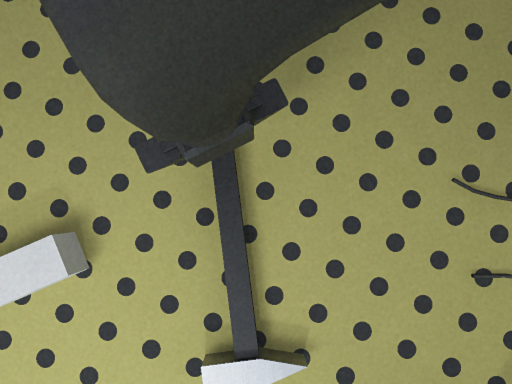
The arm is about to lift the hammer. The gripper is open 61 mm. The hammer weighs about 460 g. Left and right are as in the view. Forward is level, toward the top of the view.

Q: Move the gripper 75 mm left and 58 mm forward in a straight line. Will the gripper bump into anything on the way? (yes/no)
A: no
